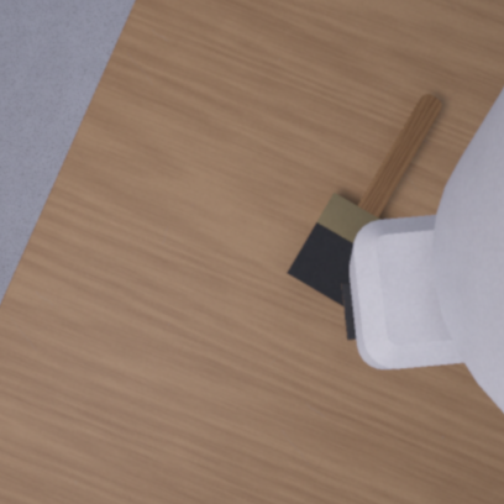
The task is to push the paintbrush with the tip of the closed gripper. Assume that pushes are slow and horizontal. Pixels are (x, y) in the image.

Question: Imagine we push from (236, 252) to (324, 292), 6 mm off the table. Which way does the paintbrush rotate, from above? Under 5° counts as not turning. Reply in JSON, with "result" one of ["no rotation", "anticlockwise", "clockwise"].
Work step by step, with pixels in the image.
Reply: In the image, it goes mostly right.
The center of mass is at (363, 218).
The push's line passes below the center of mass.
Pushing right, below the center of mass, turns it counterclockwise.
Answer: {"result": "anticlockwise"}
